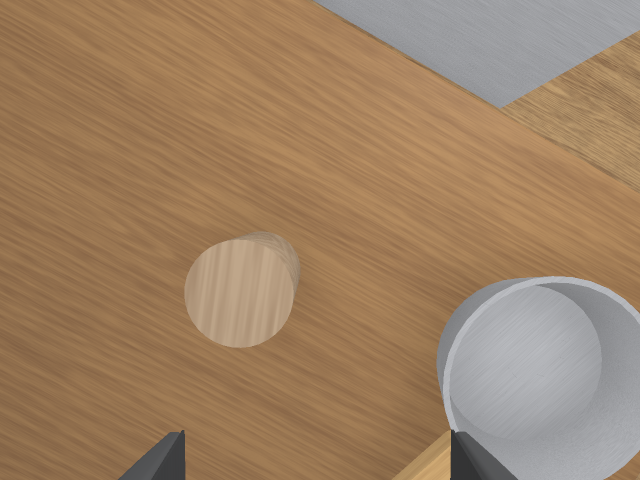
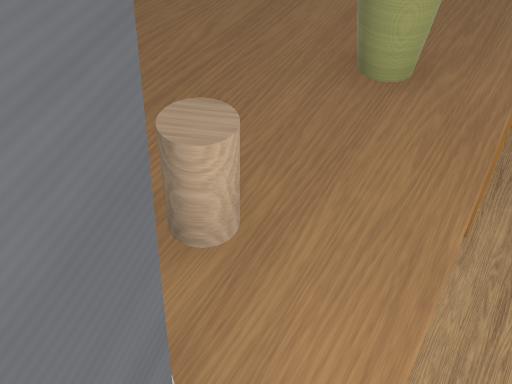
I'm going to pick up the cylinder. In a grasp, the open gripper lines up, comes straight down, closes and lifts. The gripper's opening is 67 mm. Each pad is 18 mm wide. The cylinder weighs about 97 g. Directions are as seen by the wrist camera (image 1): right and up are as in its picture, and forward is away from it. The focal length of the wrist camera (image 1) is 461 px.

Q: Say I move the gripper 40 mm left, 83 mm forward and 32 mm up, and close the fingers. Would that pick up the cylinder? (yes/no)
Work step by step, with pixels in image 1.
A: Open fingertips: (149, 296) and (304, 296)
Their height above the table: 94 mm
Way in: clear.
Between the pads: nothing. They close 9 mm short of it.
Answer: no

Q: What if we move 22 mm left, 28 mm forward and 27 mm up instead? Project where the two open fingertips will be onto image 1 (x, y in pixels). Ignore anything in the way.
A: (140, 334) and (353, 333)

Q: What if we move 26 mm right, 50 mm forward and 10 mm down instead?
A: (298, 424) and (483, 424)

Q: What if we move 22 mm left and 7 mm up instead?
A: (96, 436) and (361, 436)

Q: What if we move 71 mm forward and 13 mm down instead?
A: (236, 411) and (400, 411)

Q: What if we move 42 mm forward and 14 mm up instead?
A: (222, 362) and (416, 362)
